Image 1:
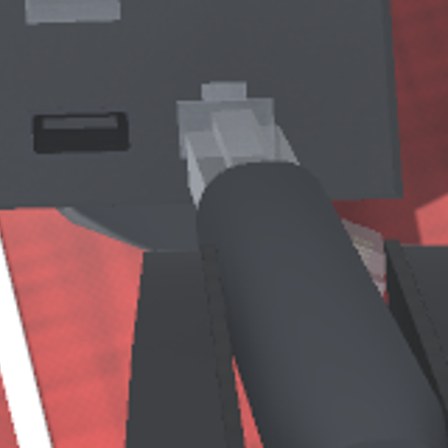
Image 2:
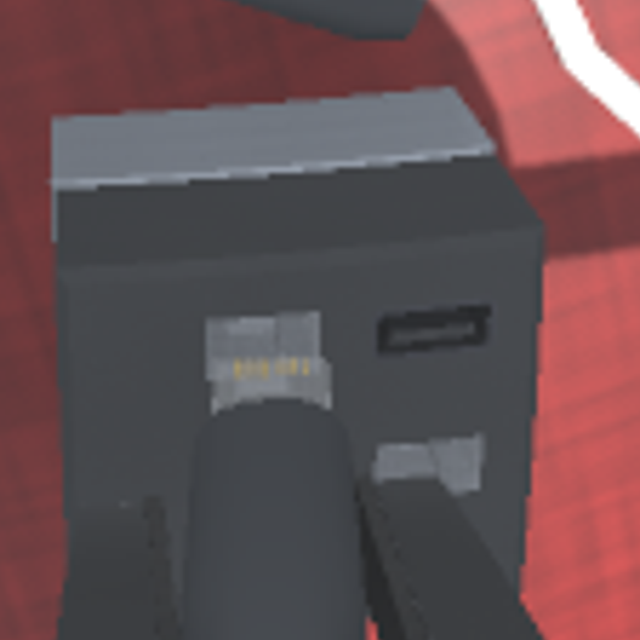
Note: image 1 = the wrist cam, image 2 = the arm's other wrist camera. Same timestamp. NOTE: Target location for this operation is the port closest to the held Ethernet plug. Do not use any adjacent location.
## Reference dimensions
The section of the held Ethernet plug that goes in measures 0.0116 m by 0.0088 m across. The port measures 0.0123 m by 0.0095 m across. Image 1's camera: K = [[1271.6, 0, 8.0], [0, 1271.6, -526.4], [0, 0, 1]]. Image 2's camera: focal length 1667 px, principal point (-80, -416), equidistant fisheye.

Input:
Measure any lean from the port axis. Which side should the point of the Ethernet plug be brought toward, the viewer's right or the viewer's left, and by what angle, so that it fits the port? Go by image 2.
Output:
The viewer's left, 6°
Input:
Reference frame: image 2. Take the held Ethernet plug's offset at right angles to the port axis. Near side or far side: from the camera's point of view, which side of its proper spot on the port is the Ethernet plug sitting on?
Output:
Far side
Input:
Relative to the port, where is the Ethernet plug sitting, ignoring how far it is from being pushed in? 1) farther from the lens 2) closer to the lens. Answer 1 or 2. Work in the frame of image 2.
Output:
1
